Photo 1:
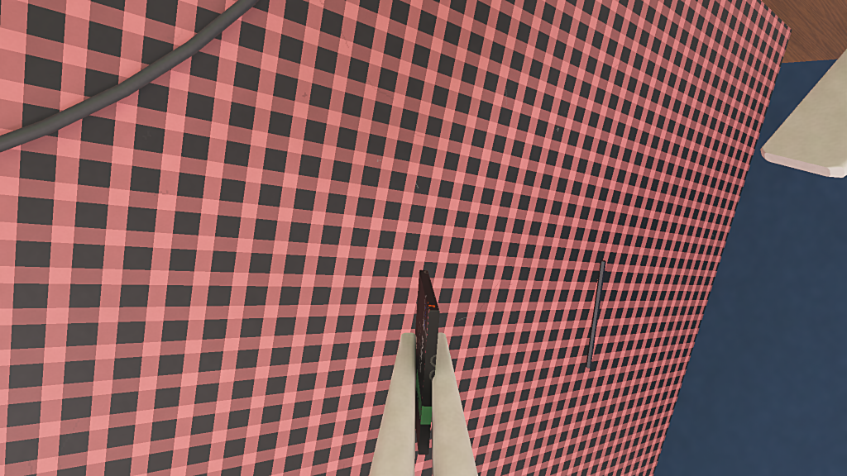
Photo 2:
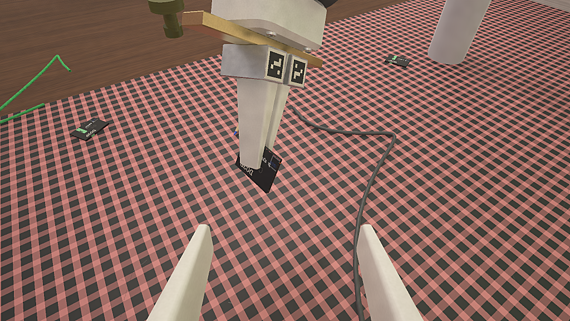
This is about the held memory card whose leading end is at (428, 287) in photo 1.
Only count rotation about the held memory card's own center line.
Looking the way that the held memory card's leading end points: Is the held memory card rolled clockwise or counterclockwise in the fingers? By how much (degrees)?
Clockwise, 5 degrees
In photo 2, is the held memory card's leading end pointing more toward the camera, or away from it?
Toward
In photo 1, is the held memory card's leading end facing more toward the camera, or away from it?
Toward
